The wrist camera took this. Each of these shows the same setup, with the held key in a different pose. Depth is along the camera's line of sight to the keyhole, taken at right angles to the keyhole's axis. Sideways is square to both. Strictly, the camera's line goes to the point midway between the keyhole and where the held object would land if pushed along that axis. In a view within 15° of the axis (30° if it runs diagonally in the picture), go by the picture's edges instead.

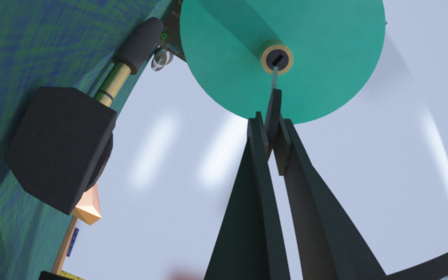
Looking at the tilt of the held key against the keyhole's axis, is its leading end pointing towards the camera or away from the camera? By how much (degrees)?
Towards, 1 degree

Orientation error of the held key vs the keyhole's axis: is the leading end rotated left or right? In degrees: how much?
Right, 16 degrees

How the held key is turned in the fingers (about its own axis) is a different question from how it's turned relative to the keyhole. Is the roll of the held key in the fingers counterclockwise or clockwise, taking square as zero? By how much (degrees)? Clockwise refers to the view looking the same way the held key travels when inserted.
Clockwise, 3 degrees

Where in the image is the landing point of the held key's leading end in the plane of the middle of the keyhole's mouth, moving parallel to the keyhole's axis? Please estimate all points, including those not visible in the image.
(272, 64)

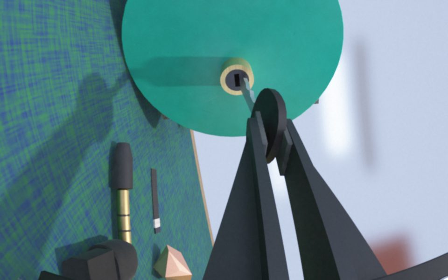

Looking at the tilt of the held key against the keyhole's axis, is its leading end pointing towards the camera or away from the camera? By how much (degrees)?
0 degrees

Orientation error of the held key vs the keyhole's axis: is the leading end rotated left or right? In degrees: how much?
Left, 7 degrees

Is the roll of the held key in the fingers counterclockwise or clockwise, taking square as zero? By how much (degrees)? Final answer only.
Clockwise, 12 degrees

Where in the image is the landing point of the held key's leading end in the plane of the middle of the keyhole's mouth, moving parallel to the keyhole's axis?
(242, 80)
